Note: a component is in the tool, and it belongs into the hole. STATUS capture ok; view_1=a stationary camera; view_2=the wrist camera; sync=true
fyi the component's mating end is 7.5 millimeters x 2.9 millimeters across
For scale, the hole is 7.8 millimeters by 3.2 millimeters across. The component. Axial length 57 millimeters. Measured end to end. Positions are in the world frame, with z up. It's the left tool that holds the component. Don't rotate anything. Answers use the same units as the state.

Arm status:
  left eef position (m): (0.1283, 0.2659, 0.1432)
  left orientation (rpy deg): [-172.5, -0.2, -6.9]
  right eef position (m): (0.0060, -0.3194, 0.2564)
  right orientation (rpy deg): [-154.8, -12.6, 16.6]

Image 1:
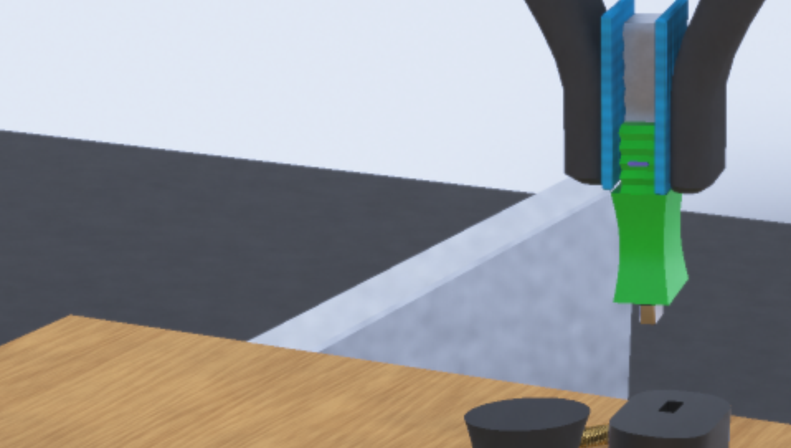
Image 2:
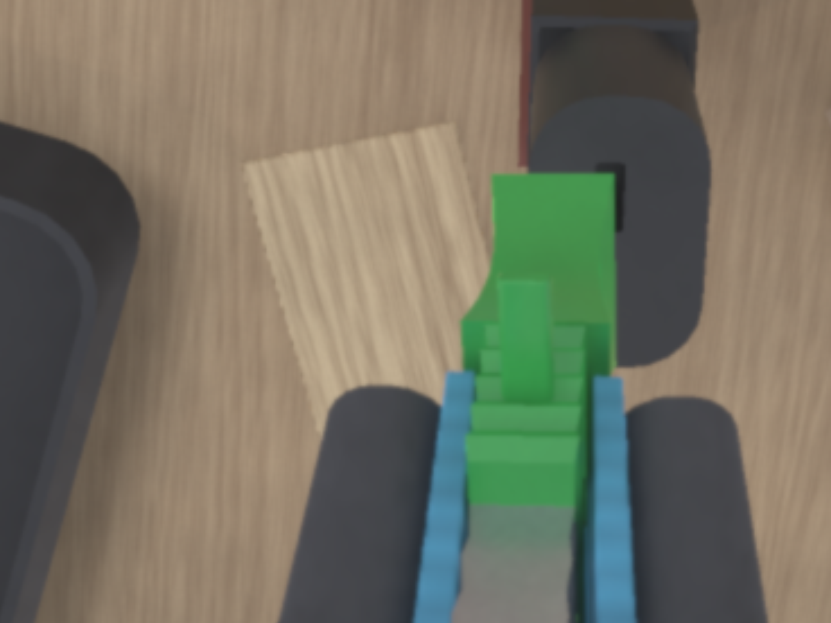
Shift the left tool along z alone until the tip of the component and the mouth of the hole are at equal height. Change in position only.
(0.0000, 0.0000, -0.0154)
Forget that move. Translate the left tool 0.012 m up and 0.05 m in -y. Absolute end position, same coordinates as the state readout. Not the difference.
(0.1283, 0.2159, 0.1552)
